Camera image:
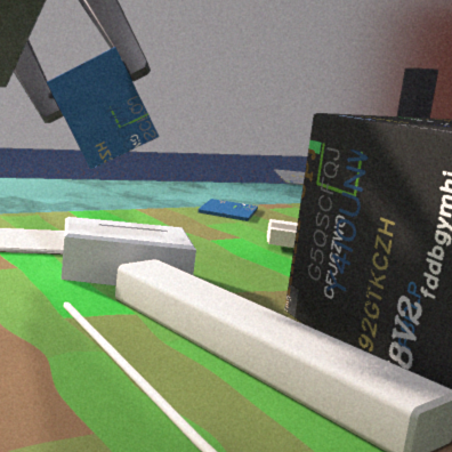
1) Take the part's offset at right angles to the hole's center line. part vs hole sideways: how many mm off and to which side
5 mm, left
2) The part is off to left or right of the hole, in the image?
Left
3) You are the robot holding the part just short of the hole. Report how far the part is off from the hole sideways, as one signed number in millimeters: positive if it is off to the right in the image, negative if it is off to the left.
-5 mm
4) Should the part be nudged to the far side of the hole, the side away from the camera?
Yes
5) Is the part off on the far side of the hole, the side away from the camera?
No
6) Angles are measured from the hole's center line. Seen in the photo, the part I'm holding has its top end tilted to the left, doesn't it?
Yes
